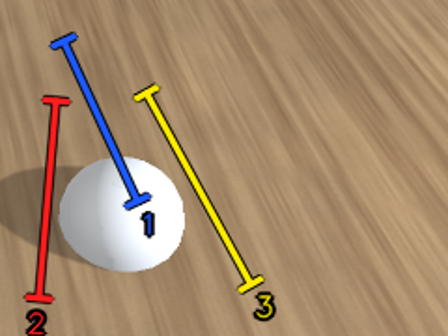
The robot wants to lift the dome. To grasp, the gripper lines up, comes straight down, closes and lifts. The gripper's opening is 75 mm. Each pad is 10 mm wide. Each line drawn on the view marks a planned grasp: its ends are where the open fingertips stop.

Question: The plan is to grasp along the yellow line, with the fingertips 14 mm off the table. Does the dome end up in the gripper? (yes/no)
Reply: no
